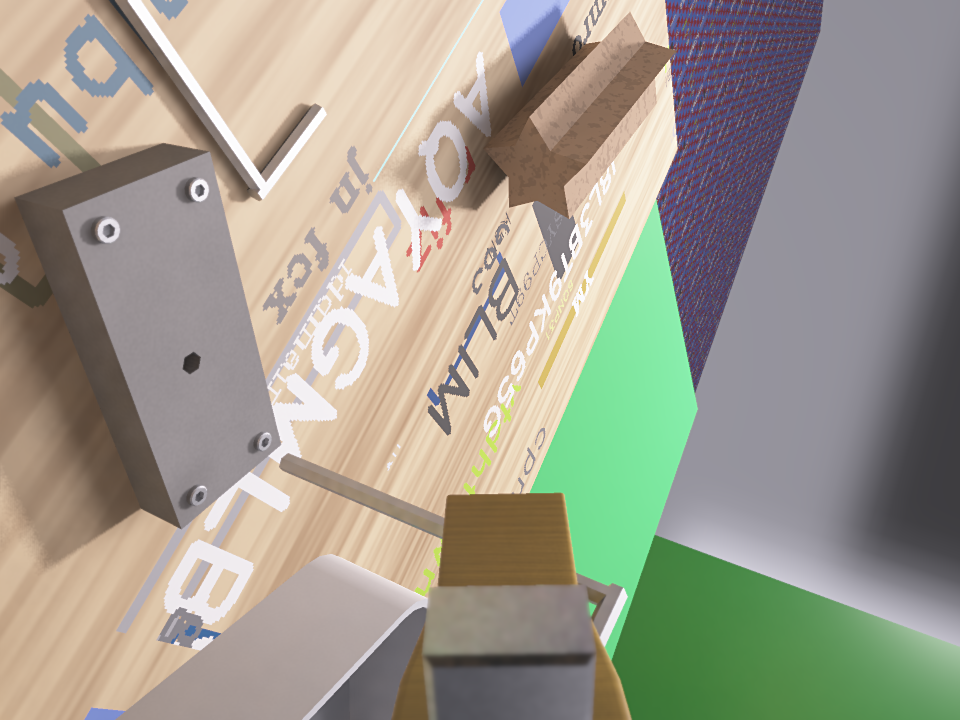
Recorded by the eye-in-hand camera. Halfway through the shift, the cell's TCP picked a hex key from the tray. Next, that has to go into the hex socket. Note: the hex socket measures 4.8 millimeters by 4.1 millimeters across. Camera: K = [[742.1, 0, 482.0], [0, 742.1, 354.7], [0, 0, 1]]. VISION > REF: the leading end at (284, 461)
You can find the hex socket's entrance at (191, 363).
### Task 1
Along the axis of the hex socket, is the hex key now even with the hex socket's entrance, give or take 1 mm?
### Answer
no
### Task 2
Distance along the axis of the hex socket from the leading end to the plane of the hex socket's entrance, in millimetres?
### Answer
15 mm
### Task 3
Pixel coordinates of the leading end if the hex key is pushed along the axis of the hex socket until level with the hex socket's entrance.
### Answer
(234, 440)
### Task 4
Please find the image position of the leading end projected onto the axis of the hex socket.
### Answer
(245, 382)
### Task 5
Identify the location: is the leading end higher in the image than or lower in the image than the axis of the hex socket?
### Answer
lower
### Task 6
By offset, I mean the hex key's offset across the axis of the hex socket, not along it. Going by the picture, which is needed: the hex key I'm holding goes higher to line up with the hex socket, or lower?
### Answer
higher
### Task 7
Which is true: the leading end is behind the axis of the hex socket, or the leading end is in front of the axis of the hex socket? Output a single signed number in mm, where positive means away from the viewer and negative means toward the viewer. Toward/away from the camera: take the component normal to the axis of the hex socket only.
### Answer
21
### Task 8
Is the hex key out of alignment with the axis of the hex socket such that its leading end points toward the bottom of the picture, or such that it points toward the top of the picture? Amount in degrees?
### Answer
up, 0.4 degrees
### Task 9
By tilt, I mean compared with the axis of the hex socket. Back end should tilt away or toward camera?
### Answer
toward
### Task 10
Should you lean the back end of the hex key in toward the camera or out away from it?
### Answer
toward
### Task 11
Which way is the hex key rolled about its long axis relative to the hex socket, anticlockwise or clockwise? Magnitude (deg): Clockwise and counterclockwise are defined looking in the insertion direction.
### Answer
clockwise, 4.9 degrees
